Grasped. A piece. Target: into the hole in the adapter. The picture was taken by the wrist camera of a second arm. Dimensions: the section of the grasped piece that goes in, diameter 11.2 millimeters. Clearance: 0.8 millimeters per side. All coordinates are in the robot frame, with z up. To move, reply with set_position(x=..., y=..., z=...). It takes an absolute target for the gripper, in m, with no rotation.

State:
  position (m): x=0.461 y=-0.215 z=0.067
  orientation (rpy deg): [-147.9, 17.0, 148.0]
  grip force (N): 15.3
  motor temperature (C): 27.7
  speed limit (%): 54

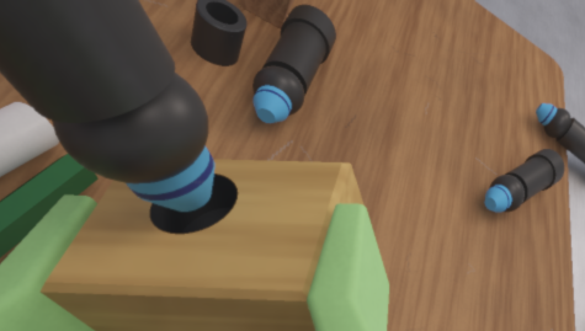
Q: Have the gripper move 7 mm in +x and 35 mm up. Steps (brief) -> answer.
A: Now at x=0.461 y=-0.215 z=0.067
Move by x=0.007 y=0.000 z=0.035
x: 0.461 + 0.007 = 0.468
y: -0.215 + 0.000 = -0.215
z: 0.067 + 0.035 = 0.102
Final answer: set_position(x=0.468, y=-0.215, z=0.102)
